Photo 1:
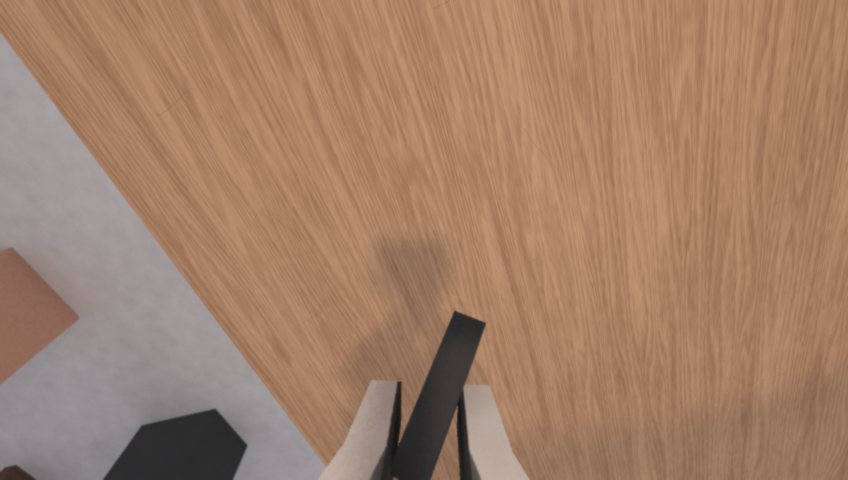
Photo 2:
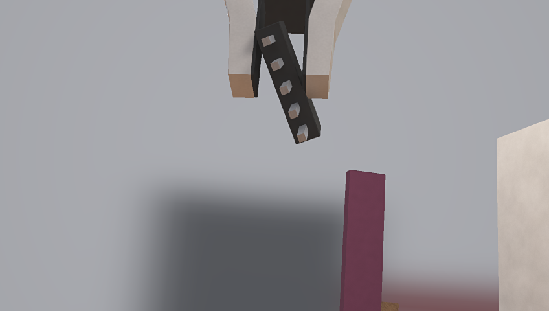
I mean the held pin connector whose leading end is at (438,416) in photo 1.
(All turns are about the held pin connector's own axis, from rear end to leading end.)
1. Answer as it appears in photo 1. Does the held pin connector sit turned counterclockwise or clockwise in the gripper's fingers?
clockwise

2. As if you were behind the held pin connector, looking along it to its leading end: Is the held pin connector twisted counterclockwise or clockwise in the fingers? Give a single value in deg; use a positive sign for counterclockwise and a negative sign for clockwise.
-21

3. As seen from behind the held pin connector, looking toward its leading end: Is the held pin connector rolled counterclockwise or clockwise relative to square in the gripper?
clockwise

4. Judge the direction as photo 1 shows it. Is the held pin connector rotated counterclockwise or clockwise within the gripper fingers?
clockwise

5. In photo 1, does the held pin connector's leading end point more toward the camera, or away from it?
away
